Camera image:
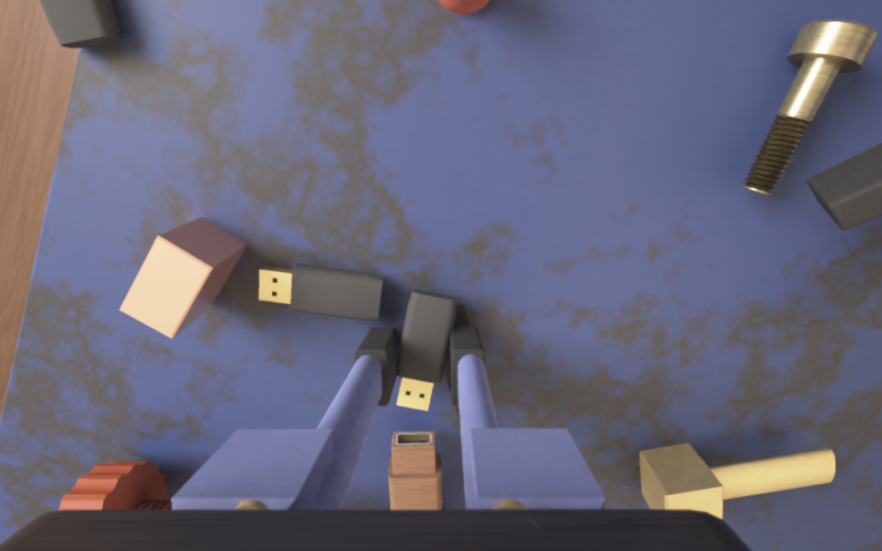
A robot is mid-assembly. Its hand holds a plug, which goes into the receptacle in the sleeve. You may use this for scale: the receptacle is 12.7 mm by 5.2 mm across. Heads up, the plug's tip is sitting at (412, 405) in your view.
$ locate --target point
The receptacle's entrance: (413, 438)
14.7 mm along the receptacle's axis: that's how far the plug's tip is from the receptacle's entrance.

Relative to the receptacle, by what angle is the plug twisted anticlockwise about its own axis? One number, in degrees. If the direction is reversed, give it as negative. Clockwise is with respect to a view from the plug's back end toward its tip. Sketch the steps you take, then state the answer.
Across its tip, its midline runs from (397, 402) to (428, 408)
Matched to the receptacle, that would run from (397, 403) to (428, 408)
So it's rolled about 2° clockwise
Answer: -2
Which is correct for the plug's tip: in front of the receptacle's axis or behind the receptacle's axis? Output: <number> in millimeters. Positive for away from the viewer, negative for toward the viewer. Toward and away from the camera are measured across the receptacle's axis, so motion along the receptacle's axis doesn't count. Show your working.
Tip at (412, 405), receptacle at (413, 438)
Gap along the axis ≈ 14.7 mm
Pushed straight in, it lands at (414, 437)
Its miss has a component of 1.3 px away from the viewer
Scale that way ≈ 1.74 px/mm
Offset = 1.3 / 1.74 = 0.7 mm
Answer: 0.7
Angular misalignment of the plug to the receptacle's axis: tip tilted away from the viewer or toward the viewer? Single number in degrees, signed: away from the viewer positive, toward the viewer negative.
-9
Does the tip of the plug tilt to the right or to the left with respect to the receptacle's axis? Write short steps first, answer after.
Tip at (412, 405)
30 mm back along its center line: (427, 331)
If it were straight, that would be at (409, 335)
The difference has a component of 18.9 px to the right
At about 2.75 px/mm, that's 18.9 / 2.75 = 6.9 mm
Its back end leans asin(6.9 / 30) = 13° that way, so its tip points to the left
Answer: Left
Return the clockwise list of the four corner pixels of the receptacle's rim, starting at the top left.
(398, 434), (430, 433), (430, 442), (397, 443)
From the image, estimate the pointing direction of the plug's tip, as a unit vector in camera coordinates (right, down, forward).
[-0.20, 0.97, 0.16]
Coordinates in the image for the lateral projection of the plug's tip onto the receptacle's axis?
(412, 407)
